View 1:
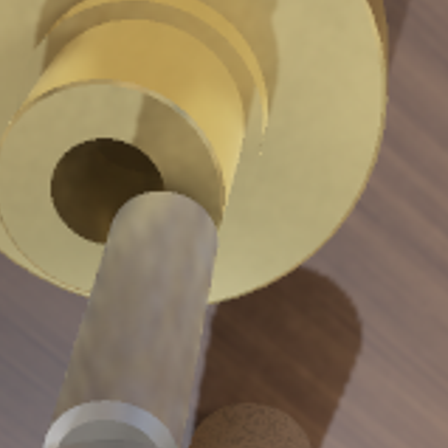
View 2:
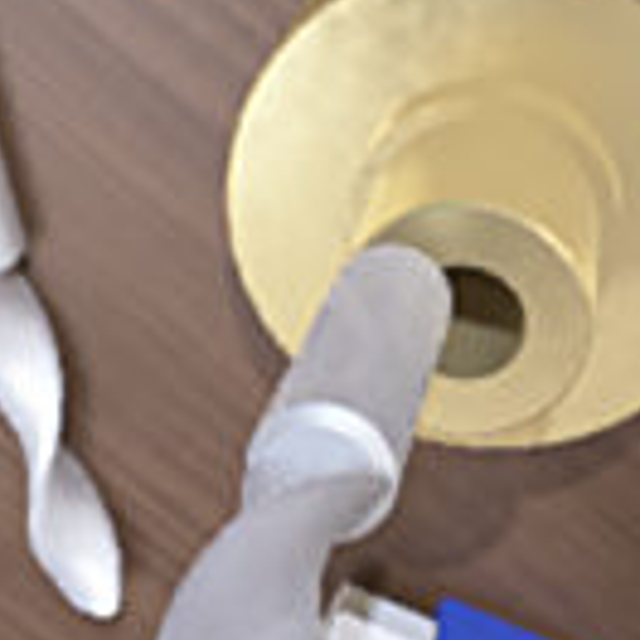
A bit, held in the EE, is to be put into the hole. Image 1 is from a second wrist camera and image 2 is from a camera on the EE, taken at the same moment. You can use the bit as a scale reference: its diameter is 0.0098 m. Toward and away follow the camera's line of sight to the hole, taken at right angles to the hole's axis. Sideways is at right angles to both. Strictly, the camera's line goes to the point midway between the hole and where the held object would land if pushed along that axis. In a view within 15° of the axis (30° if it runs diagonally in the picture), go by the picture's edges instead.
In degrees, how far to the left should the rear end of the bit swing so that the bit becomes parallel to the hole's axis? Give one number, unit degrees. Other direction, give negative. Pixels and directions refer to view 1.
3

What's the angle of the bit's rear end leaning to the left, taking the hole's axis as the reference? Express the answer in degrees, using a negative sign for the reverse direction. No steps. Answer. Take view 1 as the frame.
-3

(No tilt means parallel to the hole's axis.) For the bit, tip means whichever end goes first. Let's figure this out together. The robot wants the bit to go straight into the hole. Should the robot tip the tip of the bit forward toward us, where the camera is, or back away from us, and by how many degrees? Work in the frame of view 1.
Back away from us, 5 degrees.

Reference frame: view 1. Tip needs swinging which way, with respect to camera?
Away from the camera.

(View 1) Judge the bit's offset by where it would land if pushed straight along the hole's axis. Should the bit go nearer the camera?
Yes

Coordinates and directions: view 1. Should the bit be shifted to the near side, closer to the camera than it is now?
Yes
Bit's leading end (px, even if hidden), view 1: [165, 234]
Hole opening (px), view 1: [108, 192]
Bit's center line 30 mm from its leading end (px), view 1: [119, 421]
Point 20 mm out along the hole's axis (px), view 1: [67, 282]
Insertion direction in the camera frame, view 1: [0.00, -0.42, 0.91]
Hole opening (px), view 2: [463, 323]
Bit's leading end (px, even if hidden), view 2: [393, 298]
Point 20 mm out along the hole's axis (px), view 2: [439, 440]
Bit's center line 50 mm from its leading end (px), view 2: [275, 588]
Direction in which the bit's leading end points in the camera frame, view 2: [0.01, -0.28, 0.96]
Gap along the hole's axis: 2.2 mm
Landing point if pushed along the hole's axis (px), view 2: [396, 287]
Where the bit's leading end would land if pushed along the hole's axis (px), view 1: [168, 225]
